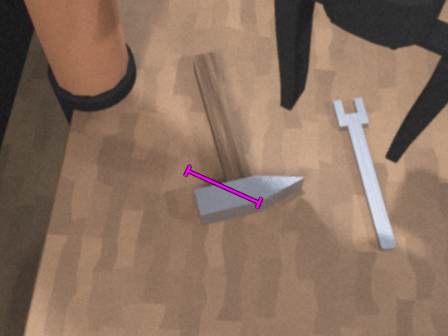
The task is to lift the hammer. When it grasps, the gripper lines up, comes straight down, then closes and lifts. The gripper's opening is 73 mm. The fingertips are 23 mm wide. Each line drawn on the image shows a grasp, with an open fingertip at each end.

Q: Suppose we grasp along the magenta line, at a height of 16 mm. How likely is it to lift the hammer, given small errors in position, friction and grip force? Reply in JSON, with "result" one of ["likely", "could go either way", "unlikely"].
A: {"result": "unlikely"}
